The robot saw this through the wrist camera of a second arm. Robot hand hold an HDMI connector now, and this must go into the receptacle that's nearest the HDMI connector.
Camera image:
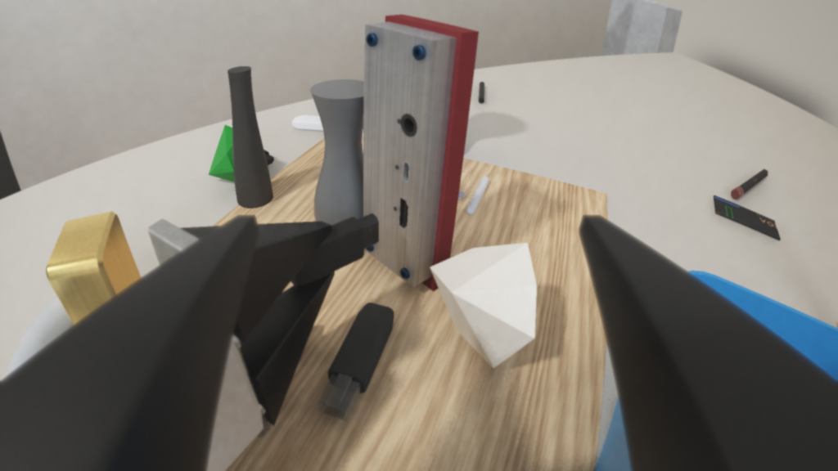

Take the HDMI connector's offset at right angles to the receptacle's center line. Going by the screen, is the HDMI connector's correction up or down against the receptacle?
The correction is up on the screen.
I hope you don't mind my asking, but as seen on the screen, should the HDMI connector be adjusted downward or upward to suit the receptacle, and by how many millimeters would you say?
Upward, 1 mm
